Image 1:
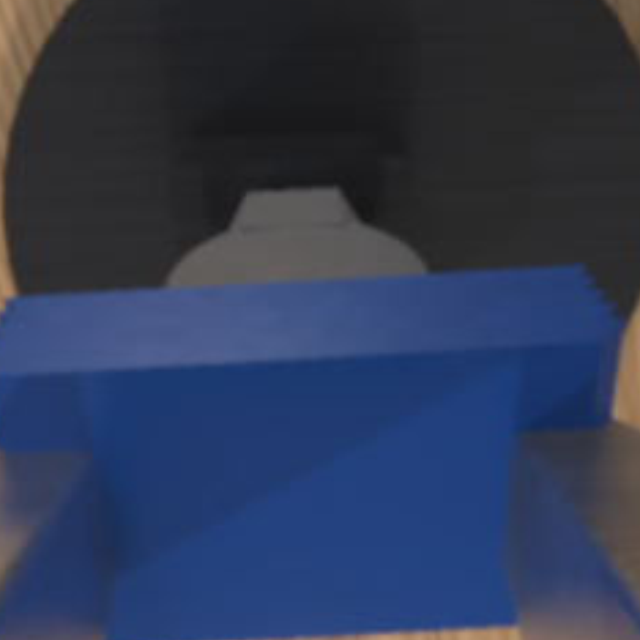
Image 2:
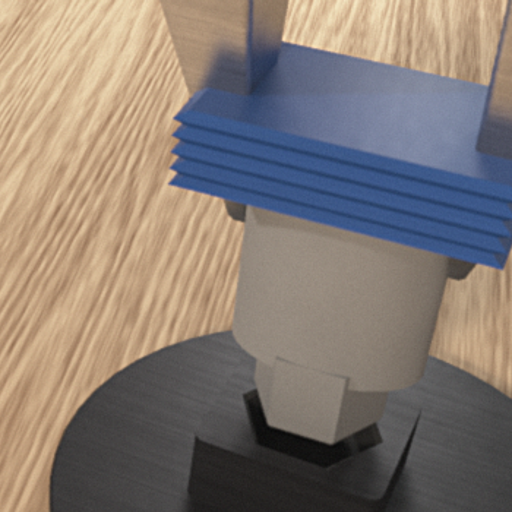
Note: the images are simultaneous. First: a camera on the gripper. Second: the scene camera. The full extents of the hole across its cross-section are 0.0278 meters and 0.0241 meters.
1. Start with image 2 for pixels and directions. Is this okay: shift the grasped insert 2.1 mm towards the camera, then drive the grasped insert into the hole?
Yes. It's already straight, so go ahead.
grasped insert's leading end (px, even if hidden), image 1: [296, 260]
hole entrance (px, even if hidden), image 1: [297, 267]
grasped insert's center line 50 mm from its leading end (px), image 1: [303, 426]
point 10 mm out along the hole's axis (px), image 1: [300, 291]
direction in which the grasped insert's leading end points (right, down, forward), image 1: [-0.03, -0.49, 0.87]
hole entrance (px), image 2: [311, 417]
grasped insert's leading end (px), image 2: [316, 402]
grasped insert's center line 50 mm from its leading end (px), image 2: [356, 184]
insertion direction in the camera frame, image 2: [-0.07, 0.74, 0.67]
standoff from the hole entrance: 2.5 mm
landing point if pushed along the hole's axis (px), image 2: [314, 411]
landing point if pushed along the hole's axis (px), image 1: [295, 254]
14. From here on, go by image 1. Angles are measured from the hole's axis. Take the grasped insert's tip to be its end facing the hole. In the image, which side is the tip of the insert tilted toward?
Right
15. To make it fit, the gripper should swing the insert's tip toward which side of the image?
Left
